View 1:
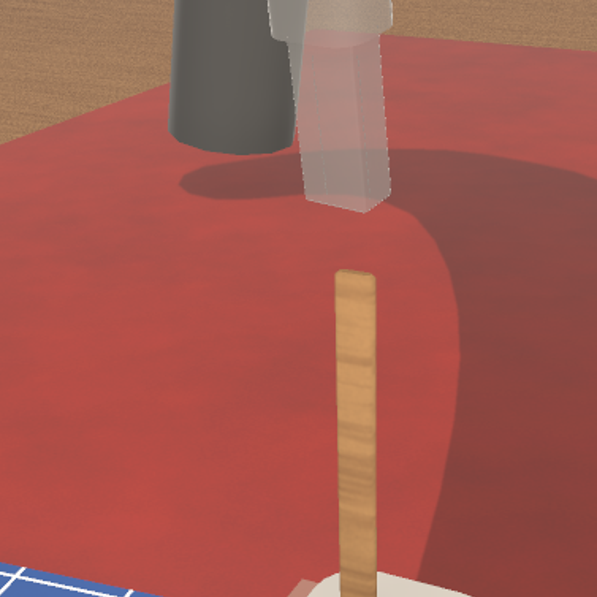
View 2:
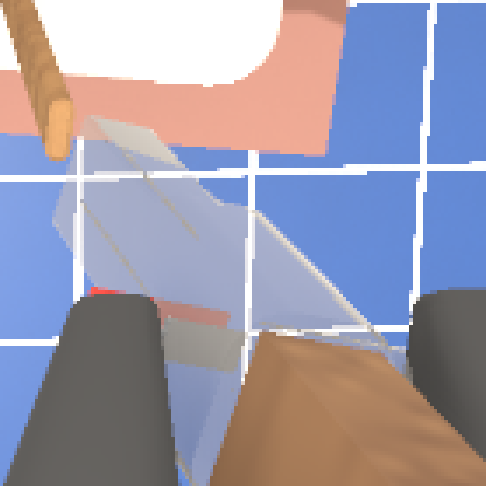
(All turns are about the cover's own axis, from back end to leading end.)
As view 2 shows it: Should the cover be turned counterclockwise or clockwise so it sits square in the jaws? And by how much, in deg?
Counterclockwise, 17°

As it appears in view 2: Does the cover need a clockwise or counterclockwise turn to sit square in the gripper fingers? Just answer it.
Counterclockwise

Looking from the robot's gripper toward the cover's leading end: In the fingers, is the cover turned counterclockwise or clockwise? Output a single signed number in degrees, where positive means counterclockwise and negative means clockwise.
-17
